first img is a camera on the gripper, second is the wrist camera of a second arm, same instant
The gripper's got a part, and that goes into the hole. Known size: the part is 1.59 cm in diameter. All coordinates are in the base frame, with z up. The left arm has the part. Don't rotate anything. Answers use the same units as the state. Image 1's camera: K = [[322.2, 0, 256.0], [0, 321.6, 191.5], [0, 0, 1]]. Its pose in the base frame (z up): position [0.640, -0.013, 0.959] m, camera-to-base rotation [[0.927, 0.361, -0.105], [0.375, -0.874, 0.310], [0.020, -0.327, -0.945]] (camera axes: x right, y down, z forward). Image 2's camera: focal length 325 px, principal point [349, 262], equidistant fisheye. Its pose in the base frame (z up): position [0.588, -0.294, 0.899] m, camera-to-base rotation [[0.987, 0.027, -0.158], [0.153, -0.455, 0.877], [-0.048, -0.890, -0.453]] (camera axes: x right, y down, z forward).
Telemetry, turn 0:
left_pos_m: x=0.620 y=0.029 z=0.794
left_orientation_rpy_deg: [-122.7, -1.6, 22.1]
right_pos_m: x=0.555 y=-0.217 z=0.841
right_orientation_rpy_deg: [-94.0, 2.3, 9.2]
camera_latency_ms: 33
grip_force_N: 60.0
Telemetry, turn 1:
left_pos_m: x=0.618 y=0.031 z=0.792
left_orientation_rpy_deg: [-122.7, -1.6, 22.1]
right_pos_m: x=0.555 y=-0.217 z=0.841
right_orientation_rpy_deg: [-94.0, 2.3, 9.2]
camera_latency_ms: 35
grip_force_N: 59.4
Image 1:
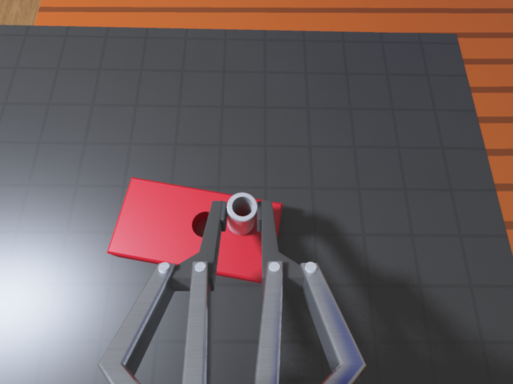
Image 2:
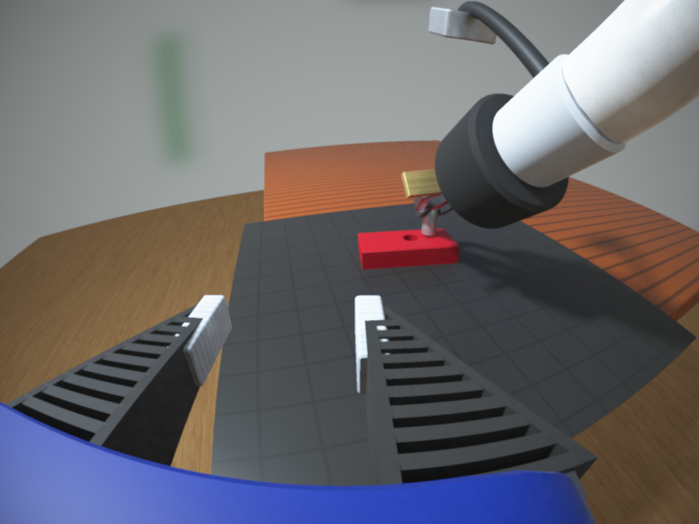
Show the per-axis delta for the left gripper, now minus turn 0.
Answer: x=-0.002 y=0.002 z=-0.002

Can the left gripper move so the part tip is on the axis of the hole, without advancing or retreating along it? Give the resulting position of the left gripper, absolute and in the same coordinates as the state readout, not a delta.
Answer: x=0.598 y=0.022 z=0.792
